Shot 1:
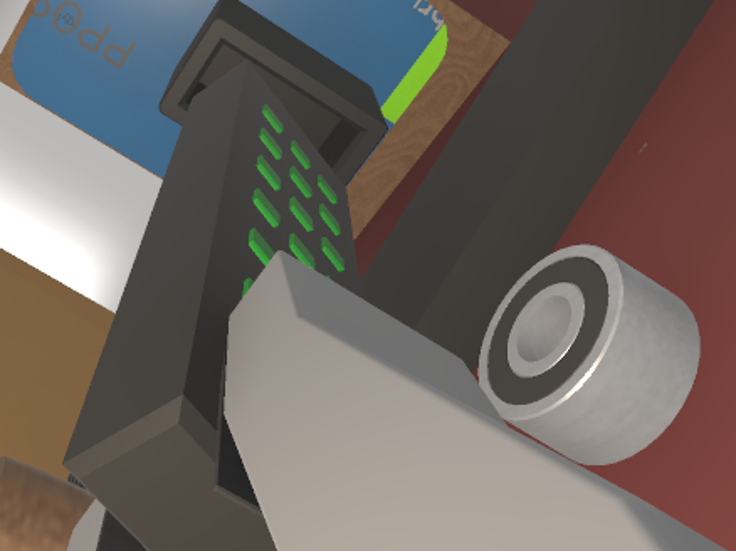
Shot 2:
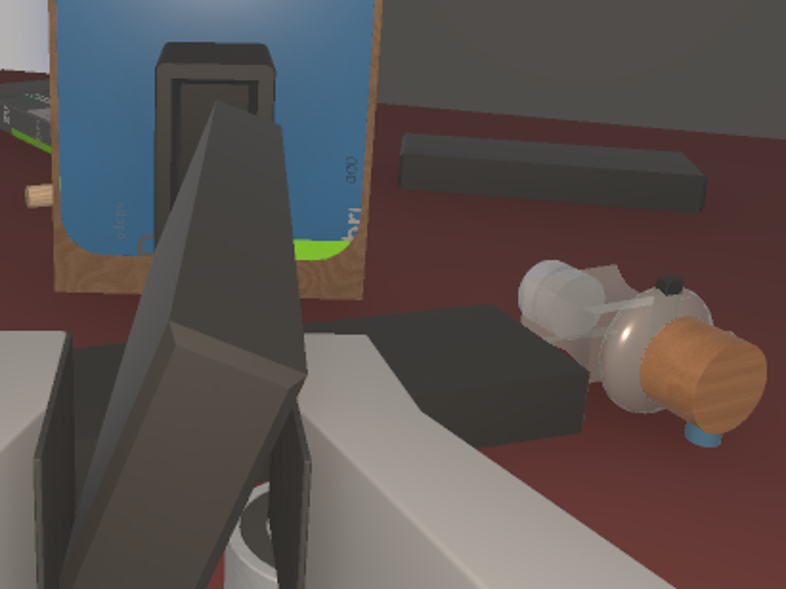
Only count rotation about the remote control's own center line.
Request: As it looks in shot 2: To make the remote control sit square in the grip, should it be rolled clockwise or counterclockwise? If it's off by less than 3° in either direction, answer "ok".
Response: counterclockwise
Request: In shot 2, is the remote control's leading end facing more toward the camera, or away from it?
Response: away
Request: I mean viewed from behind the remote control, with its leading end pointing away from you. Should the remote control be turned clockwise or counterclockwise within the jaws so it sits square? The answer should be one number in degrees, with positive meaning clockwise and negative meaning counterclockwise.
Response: -20.4
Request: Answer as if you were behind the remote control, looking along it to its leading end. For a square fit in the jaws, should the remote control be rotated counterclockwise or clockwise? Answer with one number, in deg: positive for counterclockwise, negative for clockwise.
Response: 20.4
